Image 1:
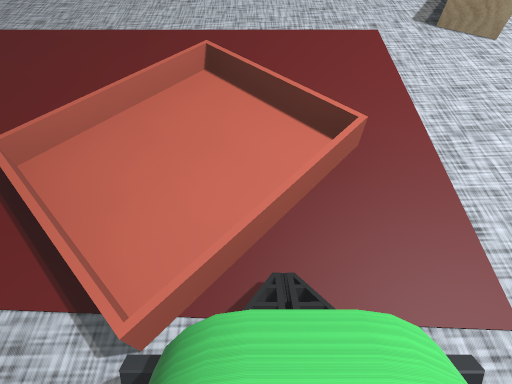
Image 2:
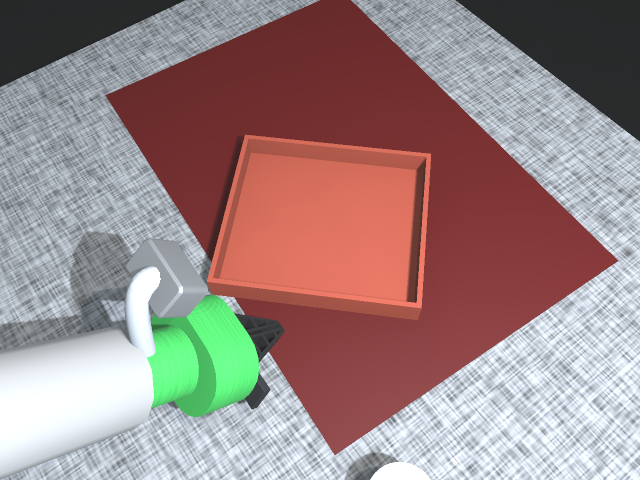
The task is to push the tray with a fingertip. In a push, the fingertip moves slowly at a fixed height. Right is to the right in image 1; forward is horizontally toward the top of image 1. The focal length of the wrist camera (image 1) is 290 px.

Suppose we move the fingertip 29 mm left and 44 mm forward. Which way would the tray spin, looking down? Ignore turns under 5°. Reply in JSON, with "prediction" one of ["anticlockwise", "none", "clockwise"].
{"prediction": "none"}

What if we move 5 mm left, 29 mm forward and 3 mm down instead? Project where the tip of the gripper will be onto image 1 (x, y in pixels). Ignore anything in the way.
[269, 231]
